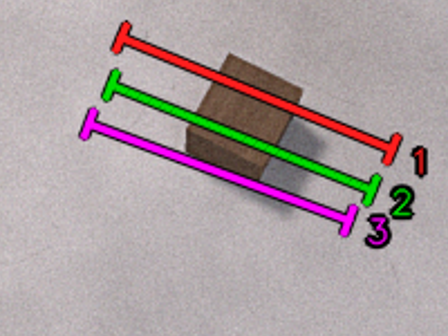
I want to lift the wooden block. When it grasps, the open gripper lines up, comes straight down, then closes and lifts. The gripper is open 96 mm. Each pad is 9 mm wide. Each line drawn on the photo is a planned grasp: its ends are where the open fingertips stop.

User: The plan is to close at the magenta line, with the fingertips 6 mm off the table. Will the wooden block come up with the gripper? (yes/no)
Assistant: no
